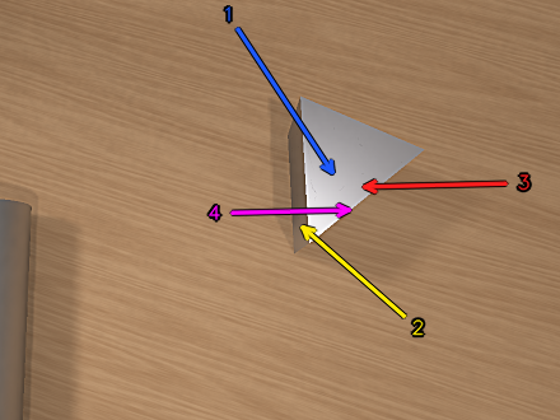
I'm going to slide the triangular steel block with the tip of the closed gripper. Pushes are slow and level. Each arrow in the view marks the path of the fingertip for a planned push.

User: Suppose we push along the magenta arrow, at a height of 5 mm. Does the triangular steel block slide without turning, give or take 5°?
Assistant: No.
